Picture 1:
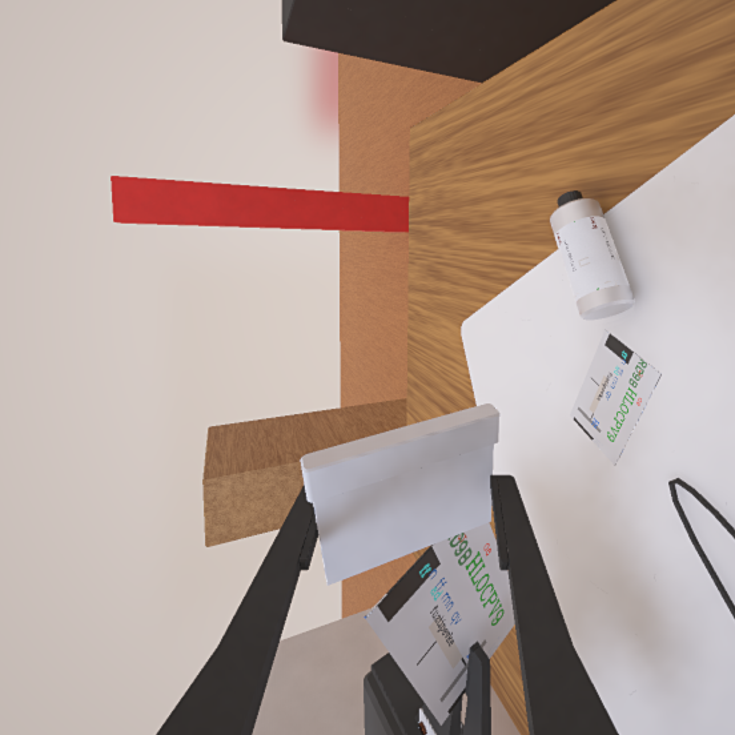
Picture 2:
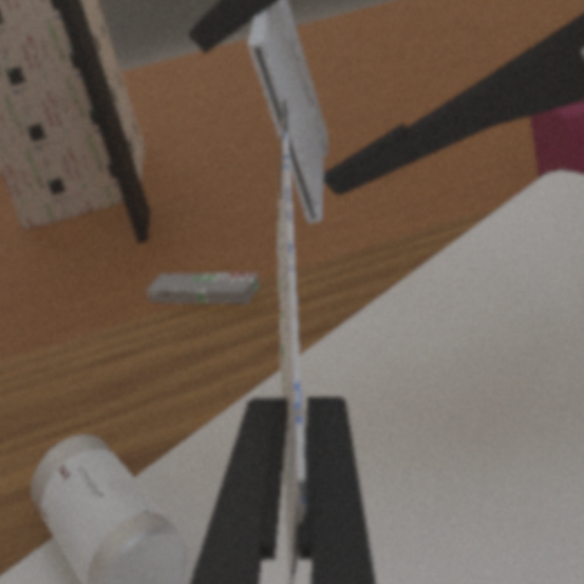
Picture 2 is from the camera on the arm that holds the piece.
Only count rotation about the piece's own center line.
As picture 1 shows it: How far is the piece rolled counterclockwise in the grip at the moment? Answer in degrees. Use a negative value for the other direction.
6
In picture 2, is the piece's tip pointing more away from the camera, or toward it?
away
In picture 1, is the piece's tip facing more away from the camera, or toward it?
toward
